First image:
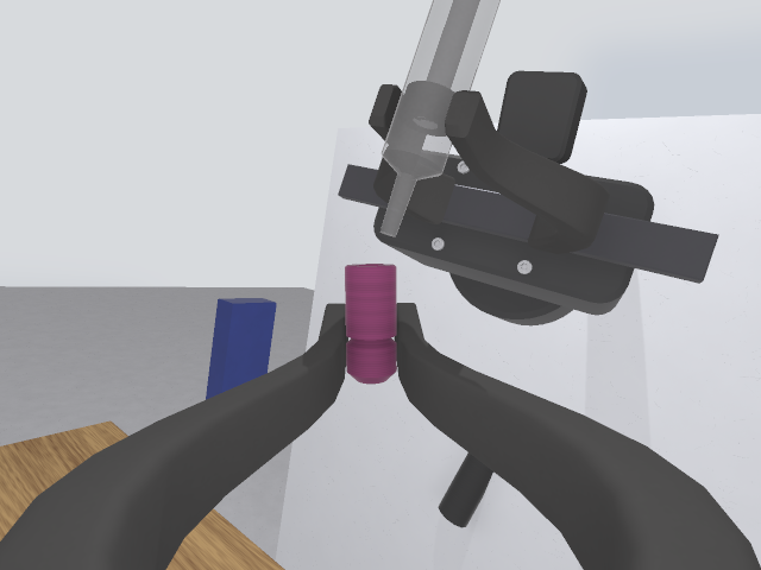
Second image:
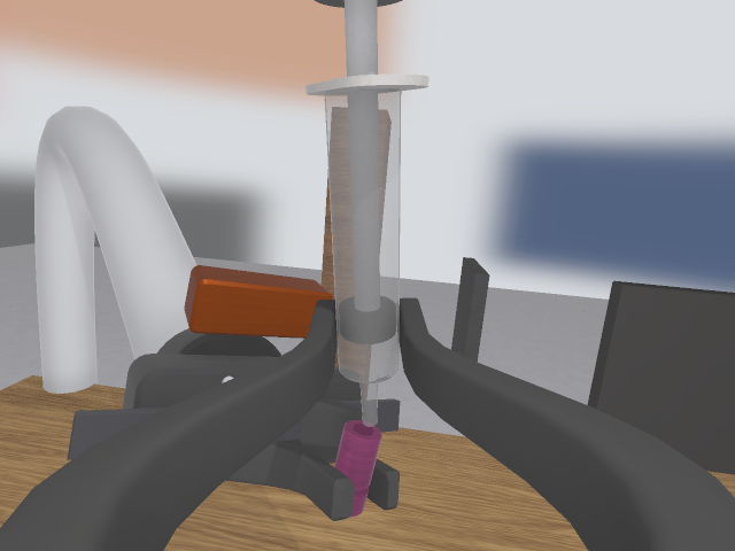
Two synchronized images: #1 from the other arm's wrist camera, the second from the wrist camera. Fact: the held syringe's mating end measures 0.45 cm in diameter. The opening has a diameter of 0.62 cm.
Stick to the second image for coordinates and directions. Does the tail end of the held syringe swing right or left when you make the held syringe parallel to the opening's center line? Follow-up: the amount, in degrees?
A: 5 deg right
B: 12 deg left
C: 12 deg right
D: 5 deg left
C
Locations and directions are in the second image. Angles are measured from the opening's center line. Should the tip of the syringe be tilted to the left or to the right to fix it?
The tip should be tilted to the left.
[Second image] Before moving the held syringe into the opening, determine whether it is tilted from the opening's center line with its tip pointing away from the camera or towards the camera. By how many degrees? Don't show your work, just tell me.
away, 16 deg
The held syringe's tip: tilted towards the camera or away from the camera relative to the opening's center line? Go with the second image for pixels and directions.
away
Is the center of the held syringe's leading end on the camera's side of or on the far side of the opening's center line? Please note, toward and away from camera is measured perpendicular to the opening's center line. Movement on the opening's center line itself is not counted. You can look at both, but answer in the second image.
camera's side
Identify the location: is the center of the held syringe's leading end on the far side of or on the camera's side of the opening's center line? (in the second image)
camera's side
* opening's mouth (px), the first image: (370, 265)
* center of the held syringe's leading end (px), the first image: (387, 234)
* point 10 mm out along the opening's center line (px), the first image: (370, 215)
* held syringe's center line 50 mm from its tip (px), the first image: (460, 18)
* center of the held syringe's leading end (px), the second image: (369, 421)
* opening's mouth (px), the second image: (363, 429)
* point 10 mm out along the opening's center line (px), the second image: (371, 394)
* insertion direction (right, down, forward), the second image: [-0.22, 0.97, 0.12]
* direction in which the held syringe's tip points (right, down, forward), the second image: [0.02, 0.94, 0.35]
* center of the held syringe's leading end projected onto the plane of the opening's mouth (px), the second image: (364, 445)
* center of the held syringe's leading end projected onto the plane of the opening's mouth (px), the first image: (388, 263)
